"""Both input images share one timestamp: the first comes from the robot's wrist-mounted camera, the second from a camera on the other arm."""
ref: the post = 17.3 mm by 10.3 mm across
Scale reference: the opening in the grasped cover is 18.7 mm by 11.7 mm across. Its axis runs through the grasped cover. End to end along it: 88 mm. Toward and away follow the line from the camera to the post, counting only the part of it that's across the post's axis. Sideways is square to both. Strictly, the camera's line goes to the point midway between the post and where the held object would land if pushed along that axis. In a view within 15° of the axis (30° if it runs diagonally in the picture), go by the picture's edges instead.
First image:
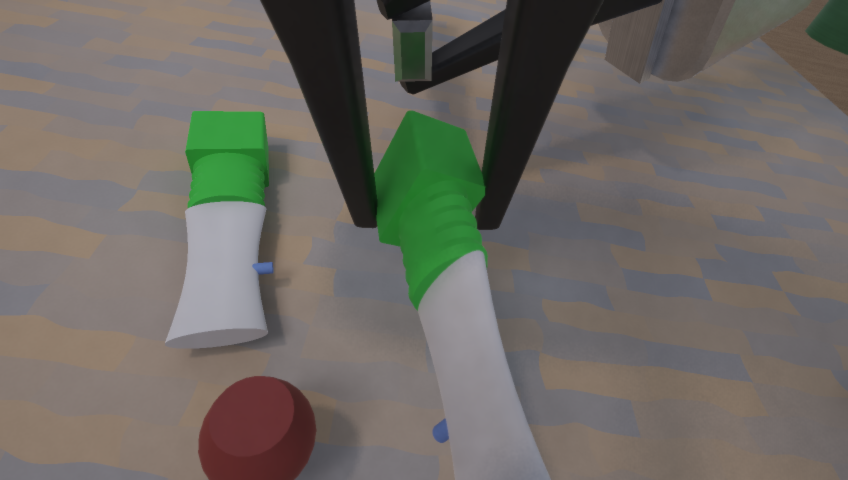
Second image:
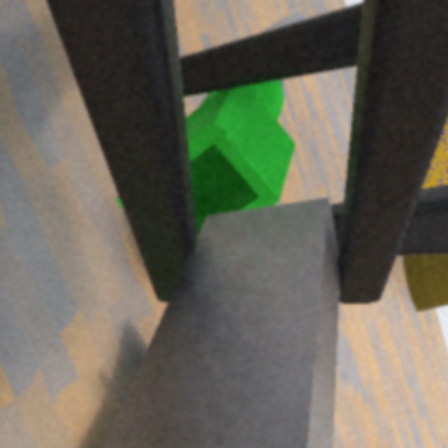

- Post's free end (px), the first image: (413, 56)
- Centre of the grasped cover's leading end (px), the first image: (417, 156)
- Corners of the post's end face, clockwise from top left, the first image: (400, 32), (425, 31), (424, 78), (402, 79)
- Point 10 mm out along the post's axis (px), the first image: (414, 78)
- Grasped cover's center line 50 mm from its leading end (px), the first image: (456, 319)
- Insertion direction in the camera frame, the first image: [-0.05, -0.80, 0.59]
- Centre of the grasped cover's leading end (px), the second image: (196, 200)
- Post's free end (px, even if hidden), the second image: (275, 235)
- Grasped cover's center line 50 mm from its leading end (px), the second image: (245, 96)
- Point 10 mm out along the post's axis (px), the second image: (281, 210)
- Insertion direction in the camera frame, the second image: [-0.10, 0.47, -0.88]
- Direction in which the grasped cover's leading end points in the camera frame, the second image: [-0.14, 0.57, -0.81]
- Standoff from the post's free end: 2.1 cm
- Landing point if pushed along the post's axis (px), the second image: (171, 250)
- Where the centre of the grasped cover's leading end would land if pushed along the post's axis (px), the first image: (414, 106)
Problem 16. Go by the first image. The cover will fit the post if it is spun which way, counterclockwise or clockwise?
counterclockwise
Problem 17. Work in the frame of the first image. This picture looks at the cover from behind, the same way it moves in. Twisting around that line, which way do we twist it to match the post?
Counterclockwise.
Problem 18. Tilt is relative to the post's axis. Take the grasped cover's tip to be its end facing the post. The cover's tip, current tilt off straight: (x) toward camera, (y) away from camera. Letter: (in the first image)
y
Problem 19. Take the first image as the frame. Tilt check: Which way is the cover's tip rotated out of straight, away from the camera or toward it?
The tip is rotated 4.0° away from the camera.
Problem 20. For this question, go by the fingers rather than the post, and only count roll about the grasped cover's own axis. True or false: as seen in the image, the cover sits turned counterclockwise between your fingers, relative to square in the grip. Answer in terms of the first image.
False
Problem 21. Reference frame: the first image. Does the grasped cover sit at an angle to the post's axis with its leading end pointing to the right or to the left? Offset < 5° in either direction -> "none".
Left
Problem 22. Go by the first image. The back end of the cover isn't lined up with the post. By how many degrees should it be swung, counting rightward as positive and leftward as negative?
-6.5°
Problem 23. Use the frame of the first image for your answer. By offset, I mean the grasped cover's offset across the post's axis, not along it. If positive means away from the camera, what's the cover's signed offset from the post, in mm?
+16 mm
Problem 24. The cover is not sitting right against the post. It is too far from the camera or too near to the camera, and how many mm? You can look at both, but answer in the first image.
Too far from the camera, by 16 mm.
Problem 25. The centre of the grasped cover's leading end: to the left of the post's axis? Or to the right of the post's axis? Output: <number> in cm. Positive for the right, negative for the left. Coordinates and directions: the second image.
-1.3
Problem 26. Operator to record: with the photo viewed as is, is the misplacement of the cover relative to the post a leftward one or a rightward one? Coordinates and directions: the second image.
Leftward
